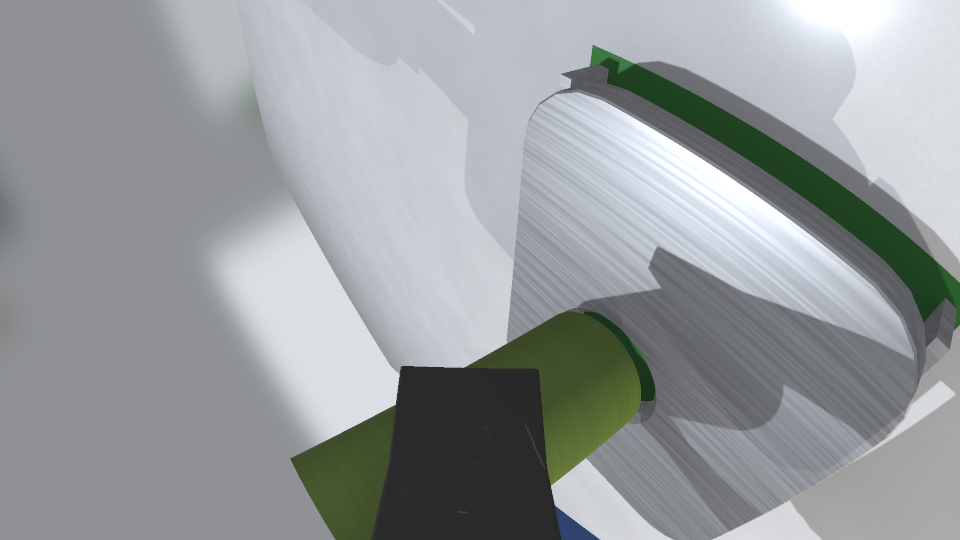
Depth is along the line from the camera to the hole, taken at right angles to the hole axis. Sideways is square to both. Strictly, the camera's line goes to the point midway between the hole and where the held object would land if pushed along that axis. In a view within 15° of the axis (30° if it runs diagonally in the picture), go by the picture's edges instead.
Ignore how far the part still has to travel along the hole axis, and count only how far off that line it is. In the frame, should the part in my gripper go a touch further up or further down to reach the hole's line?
down
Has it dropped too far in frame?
No
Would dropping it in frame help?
Yes
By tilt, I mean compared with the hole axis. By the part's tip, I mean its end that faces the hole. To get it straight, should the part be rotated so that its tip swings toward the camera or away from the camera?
Toward the camera
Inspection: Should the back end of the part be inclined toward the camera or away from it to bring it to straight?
The back end should be inclined 7° away from the camera.
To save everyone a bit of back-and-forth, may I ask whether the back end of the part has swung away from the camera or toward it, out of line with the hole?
Toward
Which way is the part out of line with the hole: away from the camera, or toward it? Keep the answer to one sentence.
It is out of line toward the camera.
